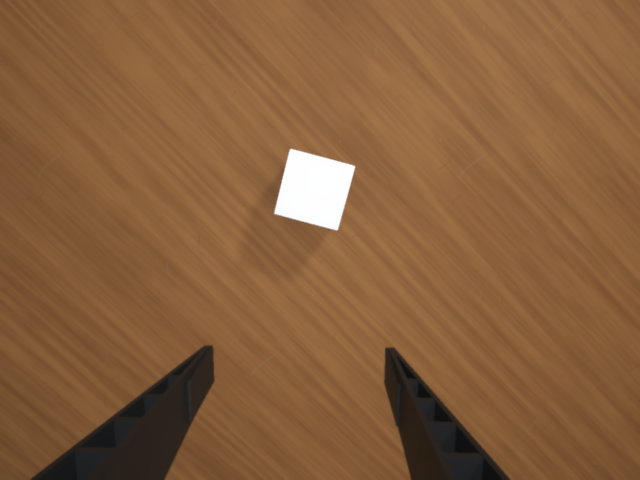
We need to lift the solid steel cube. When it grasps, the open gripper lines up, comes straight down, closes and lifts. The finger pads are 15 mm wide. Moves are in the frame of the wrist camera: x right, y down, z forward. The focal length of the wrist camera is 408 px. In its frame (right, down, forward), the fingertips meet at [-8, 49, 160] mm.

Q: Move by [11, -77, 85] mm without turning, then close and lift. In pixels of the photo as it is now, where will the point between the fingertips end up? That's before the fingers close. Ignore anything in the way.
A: [324, 193]

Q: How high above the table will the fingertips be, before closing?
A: 27 mm

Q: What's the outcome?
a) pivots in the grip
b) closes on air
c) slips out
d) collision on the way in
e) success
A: e
